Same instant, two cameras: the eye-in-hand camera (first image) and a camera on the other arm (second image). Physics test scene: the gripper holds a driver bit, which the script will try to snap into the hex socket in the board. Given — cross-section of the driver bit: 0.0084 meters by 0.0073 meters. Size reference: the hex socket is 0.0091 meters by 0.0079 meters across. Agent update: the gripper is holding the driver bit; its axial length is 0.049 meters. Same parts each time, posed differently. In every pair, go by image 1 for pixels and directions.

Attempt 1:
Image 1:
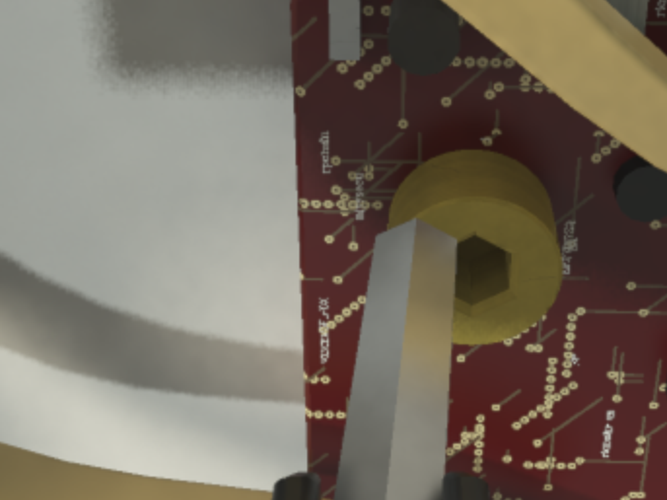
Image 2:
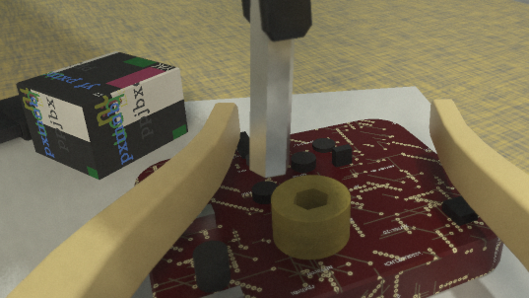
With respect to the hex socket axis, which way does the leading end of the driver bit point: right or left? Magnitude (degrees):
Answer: 3 degrees right
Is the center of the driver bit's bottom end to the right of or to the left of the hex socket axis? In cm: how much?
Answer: 0.56 cm left
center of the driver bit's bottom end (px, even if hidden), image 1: [416, 253]
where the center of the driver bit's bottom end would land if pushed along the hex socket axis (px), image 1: [417, 179]
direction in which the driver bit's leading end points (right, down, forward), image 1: [0.09, -0.52, 0.85]

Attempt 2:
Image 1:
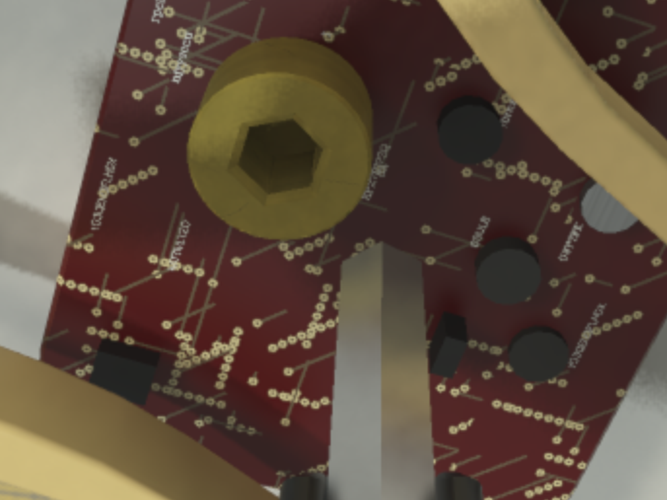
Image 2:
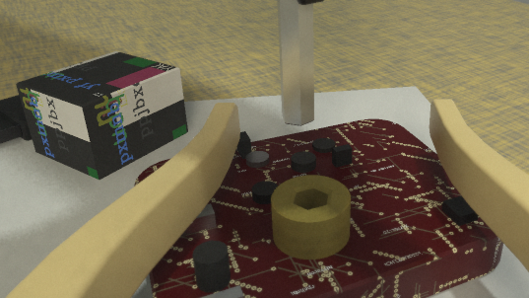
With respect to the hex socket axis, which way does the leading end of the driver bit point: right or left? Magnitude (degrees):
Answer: 0 degrees
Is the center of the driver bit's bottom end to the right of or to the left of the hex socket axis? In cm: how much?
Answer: 1.10 cm right
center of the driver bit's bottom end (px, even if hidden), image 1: [381, 278]
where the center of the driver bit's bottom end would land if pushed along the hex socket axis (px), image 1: [381, 205]
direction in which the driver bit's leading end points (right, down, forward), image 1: [0.00, -0.44, 0.90]

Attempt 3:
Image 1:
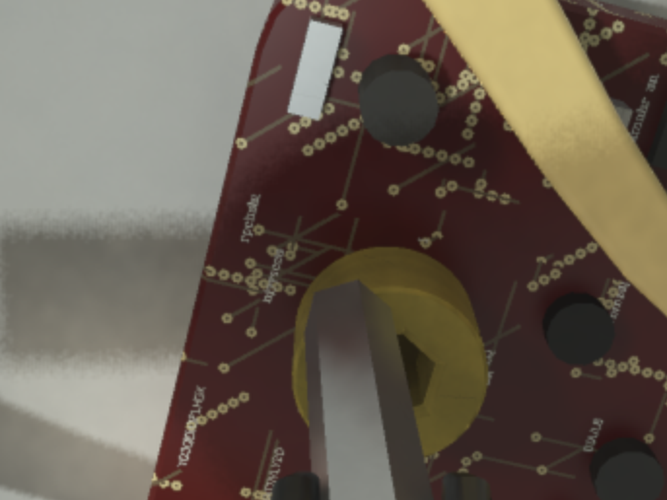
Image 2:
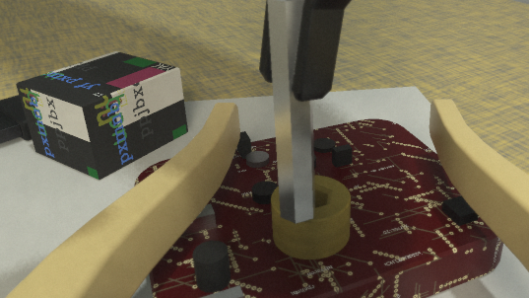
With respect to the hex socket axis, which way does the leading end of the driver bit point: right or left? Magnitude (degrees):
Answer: 2 degrees left
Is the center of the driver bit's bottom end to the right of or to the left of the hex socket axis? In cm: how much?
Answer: 0.37 cm left
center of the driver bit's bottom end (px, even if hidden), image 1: [347, 317]
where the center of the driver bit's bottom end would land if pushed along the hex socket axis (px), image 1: [346, 316]
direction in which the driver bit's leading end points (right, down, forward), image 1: [-0.09, -0.31, 0.95]

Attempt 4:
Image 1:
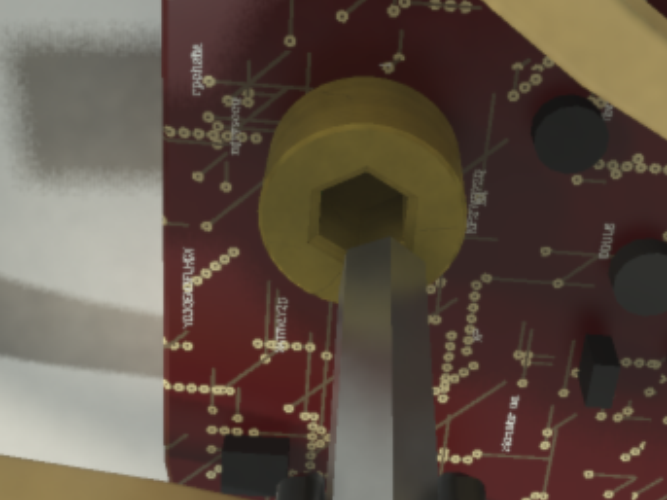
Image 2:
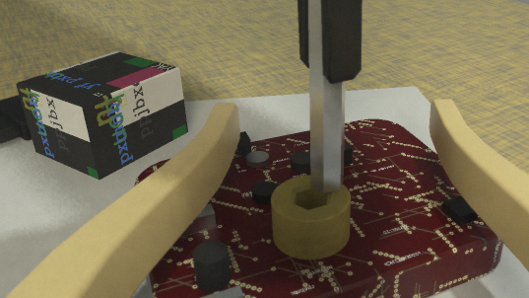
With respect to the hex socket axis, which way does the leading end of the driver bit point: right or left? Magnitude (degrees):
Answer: 0 degrees
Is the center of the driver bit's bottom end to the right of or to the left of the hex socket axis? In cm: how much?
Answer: 0.18 cm right
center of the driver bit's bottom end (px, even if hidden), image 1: [381, 272]
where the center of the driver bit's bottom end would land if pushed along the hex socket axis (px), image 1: [381, 271]
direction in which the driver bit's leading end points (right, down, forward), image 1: [0.00, -0.46, 0.89]
